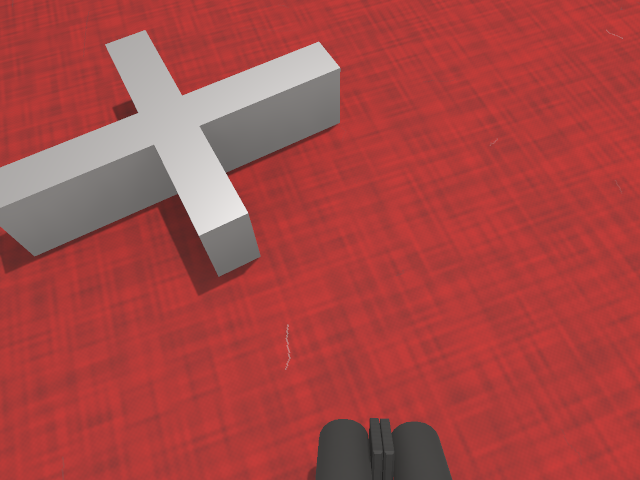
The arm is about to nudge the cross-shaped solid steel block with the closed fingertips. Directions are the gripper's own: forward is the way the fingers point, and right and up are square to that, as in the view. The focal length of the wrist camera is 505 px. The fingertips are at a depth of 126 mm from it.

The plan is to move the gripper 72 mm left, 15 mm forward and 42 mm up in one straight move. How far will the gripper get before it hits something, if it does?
All the way
